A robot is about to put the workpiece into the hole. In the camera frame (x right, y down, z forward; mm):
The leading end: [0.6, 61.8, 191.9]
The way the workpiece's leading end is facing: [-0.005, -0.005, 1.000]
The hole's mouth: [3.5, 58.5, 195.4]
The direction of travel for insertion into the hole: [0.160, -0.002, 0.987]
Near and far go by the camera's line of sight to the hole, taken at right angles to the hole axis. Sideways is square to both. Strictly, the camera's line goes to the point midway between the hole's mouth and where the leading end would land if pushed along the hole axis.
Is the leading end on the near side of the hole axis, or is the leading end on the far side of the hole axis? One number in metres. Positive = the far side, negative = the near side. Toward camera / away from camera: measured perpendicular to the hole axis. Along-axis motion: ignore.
0.0040
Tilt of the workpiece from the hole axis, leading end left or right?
left
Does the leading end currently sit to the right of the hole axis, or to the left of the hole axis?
left
